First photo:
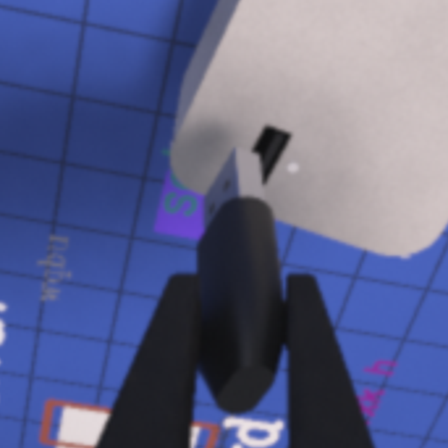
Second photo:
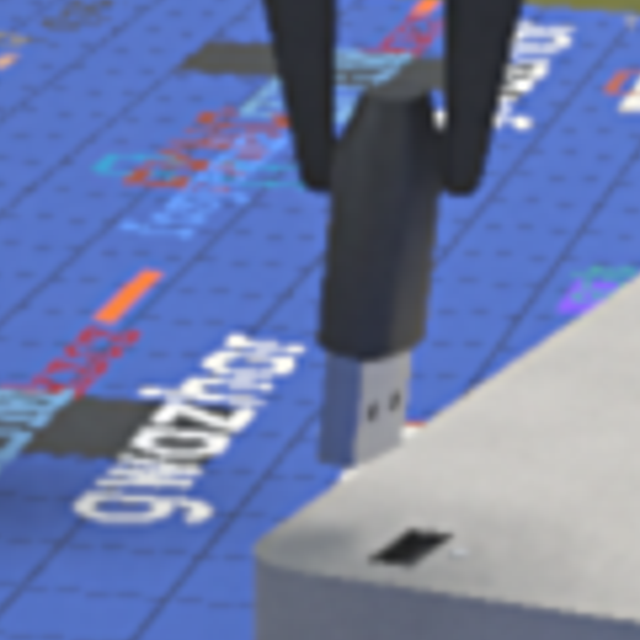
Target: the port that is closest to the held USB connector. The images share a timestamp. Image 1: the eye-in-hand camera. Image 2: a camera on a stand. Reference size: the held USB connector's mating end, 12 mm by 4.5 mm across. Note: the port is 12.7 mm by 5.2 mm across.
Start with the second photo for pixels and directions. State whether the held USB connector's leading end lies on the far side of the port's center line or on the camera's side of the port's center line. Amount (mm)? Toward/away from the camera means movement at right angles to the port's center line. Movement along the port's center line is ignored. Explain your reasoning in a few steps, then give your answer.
The second photo: tip at (359, 454), port at (410, 547)
The first photo: tip at (230, 176), port at (264, 156)
Let g be the gap along the axis, d the offset away from the second photo's camera, and s the offset to the right in the second photo
s ≈ -5.5 mm
In the second photo it looks 9.6 mm out along the axis: 0.95 g + 0.3 d = 9.6
In the first photo it looks 3.3 mm out along the axis: 0.62 g - 0.78 d + 0.01 s = 3.3
Solving: g = 9.2 mm, d = 3.0 mm
Final answer: far side, 3.0 mm
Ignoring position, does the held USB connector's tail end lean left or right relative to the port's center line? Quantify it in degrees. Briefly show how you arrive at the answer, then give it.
Tip at (359, 454)
30 mm back along its center line: (387, 173)
If it were straight, that would be at (361, 170)
The difference has a component of 26.6 px right
At about 9.8 px/mm, that's 26.6 / 9.8 = 2.7 mm
Its tail end leans asin(2.7 / 30) = 5° that way, so its tip points left
Final answer: right, 5 degrees
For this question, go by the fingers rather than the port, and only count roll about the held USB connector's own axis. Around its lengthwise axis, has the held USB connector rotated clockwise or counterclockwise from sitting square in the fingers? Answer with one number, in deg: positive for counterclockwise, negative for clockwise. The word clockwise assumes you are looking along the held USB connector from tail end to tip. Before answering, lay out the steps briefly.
Across its tip, its midline runs from (339, 449) to (378, 459)
Square in the fingers, that would run from (337, 452) to (380, 456)
So it's rolled about 28° clockwise
Final answer: -28
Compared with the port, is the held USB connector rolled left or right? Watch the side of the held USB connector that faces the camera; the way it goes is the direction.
left
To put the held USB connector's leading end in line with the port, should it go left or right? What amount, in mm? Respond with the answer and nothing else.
right, 5.5 mm
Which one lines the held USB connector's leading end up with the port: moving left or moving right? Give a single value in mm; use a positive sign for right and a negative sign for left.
+5.5
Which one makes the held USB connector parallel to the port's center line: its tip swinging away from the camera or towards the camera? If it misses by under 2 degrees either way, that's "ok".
ok
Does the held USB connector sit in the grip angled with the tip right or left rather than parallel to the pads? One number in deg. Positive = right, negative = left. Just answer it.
-5
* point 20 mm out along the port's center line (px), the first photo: (263, 239)
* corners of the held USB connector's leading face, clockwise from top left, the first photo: (234, 145), (259, 154), (226, 206), (202, 198)
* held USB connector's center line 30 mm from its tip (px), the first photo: (241, 330)
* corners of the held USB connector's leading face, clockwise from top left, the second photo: (314, 462), (365, 436), (403, 446), (353, 472)
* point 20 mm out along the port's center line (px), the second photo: (412, 362)
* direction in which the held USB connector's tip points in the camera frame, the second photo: [-0.14, 0.89, 0.43]
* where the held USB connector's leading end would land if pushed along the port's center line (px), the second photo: (358, 538)
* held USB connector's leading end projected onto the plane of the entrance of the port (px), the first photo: (233, 141)
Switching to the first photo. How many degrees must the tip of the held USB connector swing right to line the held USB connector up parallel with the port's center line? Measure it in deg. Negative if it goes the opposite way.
+5
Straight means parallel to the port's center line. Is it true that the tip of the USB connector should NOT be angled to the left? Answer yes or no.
yes
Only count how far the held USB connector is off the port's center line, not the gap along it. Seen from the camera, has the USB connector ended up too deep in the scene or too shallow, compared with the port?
Too shallow
